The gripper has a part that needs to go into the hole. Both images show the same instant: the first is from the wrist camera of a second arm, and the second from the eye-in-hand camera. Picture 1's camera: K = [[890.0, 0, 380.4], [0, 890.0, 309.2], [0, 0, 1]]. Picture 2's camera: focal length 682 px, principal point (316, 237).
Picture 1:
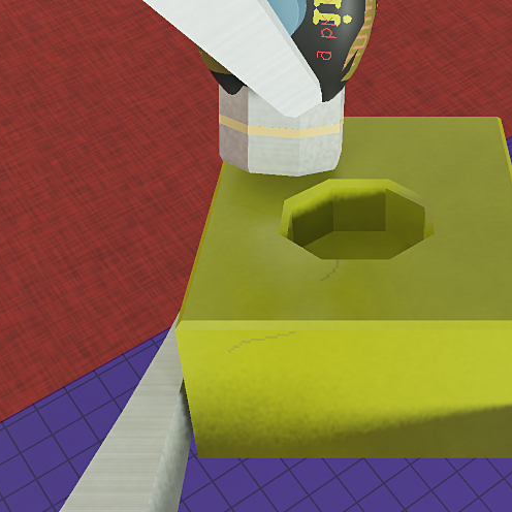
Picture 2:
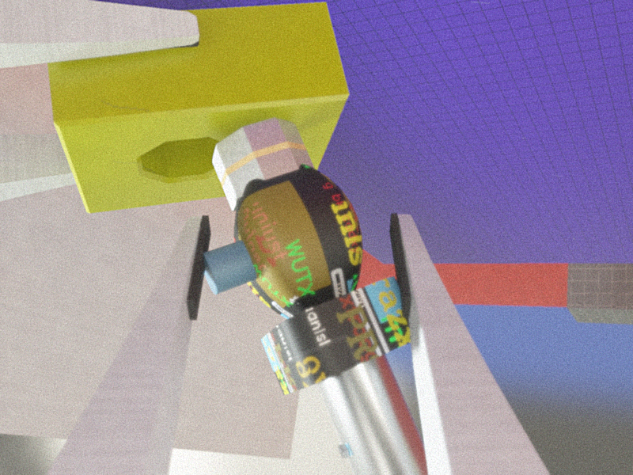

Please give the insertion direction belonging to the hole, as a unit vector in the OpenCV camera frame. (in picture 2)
[-0.20, -0.93, 0.29]
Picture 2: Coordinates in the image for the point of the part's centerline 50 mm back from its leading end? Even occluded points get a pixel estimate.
(365, 405)
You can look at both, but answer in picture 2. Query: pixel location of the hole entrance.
(187, 161)
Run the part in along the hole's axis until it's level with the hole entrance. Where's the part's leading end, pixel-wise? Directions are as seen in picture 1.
(282, 171)
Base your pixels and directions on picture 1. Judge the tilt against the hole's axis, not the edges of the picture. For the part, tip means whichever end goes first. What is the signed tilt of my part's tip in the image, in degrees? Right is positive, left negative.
-5°
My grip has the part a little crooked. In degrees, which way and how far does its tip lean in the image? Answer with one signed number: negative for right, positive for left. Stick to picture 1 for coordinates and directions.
5°
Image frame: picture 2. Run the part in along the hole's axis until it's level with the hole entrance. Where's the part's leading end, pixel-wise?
(250, 130)
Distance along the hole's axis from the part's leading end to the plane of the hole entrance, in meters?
0.0019 m
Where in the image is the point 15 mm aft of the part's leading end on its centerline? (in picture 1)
(284, 39)
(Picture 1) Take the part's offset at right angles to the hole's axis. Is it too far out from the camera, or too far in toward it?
Too far out from the camera, 12.0 mm.
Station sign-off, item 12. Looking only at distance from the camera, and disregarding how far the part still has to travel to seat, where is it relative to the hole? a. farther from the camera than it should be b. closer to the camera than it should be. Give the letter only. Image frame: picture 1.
a
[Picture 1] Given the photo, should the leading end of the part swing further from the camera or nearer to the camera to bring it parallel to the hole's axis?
Further
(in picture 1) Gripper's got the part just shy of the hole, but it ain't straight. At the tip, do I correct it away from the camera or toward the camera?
Away
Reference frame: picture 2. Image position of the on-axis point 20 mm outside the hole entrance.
(203, 261)
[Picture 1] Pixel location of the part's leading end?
(281, 158)
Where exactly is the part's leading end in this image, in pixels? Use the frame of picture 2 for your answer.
(252, 139)
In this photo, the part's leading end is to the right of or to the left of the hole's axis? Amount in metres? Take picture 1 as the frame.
Left, 0.0091 m
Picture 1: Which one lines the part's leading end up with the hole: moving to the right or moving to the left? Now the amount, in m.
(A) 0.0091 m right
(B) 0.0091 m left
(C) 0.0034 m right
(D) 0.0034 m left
A
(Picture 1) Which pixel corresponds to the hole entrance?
(357, 216)
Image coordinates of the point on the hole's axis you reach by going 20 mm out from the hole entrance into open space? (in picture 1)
(354, 57)
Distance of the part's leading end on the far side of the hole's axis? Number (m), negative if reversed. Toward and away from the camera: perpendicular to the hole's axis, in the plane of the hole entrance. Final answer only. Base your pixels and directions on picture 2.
-0.0086
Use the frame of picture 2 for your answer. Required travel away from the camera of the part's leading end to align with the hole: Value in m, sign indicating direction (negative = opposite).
0.0086
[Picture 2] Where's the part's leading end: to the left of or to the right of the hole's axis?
Right
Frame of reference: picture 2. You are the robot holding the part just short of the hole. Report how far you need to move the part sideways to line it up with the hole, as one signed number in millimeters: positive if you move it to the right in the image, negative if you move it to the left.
-12.4 mm
